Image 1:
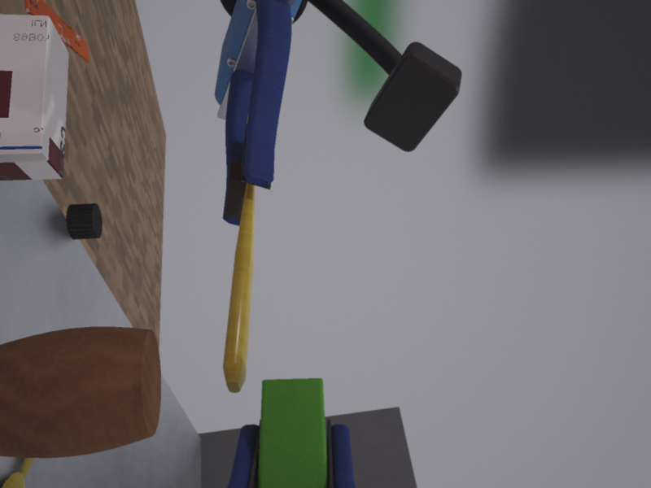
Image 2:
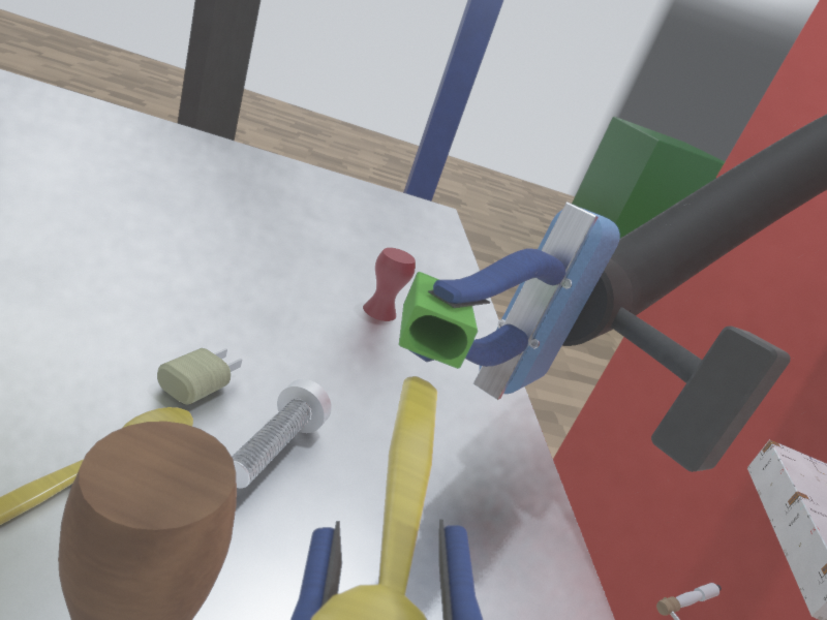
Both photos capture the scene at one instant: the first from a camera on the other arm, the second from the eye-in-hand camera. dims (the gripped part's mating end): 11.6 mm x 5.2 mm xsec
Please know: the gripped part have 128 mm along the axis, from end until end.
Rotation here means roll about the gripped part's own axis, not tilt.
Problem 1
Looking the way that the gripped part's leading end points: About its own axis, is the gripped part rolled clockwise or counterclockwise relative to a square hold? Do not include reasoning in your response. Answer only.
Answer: Clockwise
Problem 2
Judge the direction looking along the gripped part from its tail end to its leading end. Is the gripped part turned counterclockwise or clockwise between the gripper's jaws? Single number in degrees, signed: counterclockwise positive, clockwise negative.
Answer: -26
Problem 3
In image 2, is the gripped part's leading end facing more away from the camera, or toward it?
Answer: Away
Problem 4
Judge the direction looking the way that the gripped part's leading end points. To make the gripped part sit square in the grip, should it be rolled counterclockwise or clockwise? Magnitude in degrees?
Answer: 26° counterclockwise
